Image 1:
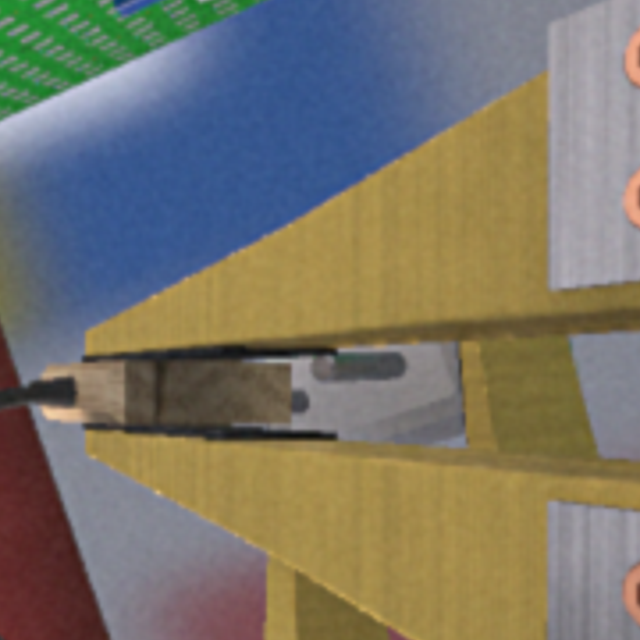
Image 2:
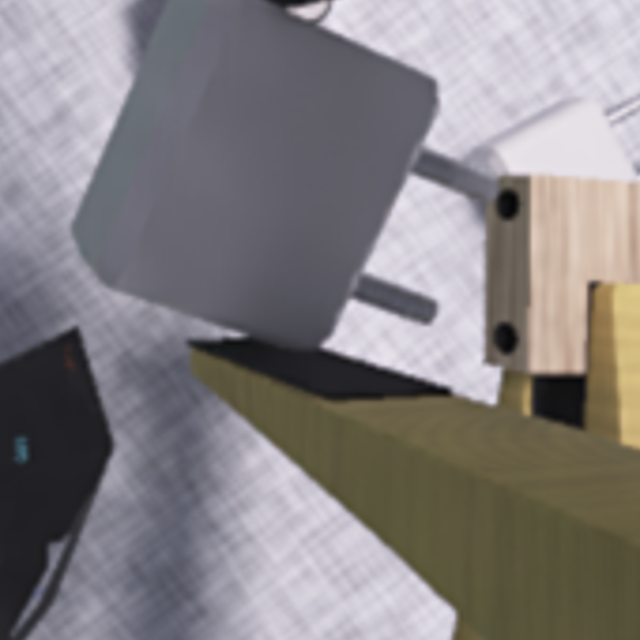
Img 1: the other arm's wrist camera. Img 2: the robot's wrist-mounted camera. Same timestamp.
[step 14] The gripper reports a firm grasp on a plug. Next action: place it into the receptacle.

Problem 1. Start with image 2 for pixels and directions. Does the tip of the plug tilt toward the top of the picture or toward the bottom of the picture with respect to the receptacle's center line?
Down
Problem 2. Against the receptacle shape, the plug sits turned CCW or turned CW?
CW
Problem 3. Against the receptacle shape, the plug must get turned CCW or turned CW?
CCW
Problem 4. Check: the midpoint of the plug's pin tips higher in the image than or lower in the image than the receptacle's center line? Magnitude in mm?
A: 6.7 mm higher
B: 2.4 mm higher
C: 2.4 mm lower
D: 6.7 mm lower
B
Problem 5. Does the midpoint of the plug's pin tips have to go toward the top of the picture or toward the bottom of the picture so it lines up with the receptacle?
Down
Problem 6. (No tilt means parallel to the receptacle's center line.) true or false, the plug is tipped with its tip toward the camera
true
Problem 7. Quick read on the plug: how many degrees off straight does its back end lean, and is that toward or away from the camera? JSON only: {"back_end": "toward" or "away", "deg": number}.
{"back_end": "away", "deg": 3}
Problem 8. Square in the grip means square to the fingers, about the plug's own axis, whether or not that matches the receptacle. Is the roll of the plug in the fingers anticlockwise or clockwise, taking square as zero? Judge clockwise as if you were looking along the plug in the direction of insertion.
Clockwise
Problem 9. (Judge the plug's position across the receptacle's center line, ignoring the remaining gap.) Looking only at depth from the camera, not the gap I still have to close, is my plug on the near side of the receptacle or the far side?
It's on the far side.
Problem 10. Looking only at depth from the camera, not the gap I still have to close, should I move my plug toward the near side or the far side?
Toward the near side.
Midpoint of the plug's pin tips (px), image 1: (272, 388)
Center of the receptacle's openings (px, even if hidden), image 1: (236, 393)
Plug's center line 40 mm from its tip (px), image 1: (428, 379)
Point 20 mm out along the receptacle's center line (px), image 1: (351, 394)
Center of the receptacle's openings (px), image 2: (506, 271)
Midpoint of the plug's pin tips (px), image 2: (460, 252)
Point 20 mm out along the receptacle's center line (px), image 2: (392, 267)
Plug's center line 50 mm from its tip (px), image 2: (149, 128)
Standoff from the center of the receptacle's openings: 7.6 mm
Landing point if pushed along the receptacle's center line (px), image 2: (502, 254)
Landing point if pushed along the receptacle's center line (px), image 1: (228, 388)
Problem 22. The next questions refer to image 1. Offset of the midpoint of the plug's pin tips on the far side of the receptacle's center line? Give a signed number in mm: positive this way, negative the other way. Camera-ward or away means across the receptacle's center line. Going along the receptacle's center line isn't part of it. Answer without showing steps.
2.4
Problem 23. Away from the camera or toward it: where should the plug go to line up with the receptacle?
Toward it
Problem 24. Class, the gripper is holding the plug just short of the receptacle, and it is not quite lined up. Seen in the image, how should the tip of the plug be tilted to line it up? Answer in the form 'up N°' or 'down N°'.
up 3°
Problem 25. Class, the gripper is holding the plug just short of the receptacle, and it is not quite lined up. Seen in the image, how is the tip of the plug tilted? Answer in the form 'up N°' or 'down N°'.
down 3°
